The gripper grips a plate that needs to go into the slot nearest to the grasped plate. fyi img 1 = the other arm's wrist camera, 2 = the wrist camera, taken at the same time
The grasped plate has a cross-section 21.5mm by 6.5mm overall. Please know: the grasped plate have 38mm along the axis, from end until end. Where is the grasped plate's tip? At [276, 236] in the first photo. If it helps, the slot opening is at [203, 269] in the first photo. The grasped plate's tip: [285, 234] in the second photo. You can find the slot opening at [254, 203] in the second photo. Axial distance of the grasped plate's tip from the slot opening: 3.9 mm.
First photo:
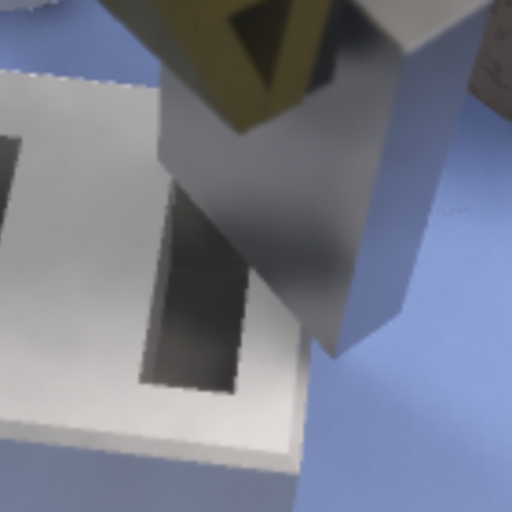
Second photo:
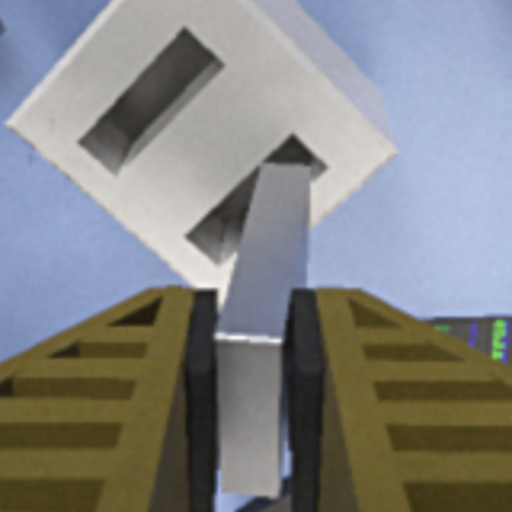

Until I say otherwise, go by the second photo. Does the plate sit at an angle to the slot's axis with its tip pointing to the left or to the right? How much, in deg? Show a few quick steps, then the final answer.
Tip at [285, 234]
30 mm back along its center line: [258, 372]
If it were straight, that would be at [282, 352]
The difference has a component of 22.8 px to the left
At about 9.23 px/mm, that's 22.8 / 9.23 = 2.5 mm
Its tail end leans asin(2.5 / 30) = 5° that way, so its tip points to the right
Answer: right, 5°
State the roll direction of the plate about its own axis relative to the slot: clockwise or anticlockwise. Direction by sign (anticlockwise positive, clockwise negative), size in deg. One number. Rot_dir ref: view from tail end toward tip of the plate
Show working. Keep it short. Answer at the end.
Across its tip, its midline runs from [262, 233] to [309, 236]
Matched to the slot, that would run from [268, 219] to [301, 250]
So it's rolled about 44° anticlockwise
Answer: 44
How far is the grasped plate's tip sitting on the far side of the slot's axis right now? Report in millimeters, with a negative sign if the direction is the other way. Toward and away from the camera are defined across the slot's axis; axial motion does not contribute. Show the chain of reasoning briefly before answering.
The second photo: tip at [285, 234], slot at [254, 203]
The first photo: tip at [276, 236], slot at [203, 269]
Let g be the gap along the axis, d the offset away from the second photo's camera, and s the offset to the right in the second photo
s ≈ 4.6 mm
In the second photo it looks 3.9 mm out along the axis: 0.39 g + 0.92 d - 0.05 s = 3.9
In the first photo it looks 2.9 mm out along the axis: 0.59 g - 0.63 d + 0.5 s = 2.9
Solving: g = 4.0 mm, d = 2.8 mm
Answer: 2.8
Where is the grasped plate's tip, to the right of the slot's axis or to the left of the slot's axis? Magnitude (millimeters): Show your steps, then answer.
Tip at [285, 234], slot at [254, 203]
Gap along the axis ≈ 3.9 mm
Pushed straight in, it lands at [285, 223]
Its miss has a component of 32.7 px to the right
Scale that way ≈ 7.06 px/mm
Offset = 32.7 / 7.06 = 4.6 mm
Answer: right, 4.6 mm
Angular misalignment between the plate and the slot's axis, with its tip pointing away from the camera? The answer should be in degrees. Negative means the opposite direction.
-6
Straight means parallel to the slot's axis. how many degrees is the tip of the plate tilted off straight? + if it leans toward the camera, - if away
+6°
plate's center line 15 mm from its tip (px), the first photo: [292, 127]
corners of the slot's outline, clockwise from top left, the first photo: [175, 155], [262, 166], [234, 394], [138, 383]
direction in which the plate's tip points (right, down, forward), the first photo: [-0.04, 0.45, 0.89]
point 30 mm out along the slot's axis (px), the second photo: [242, 308]
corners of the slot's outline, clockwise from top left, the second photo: [182, 236], [293, 131], [329, 167], [218, 268]
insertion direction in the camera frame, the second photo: [0.04, -0.47, 0.88]
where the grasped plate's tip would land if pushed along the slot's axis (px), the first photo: [272, 267]
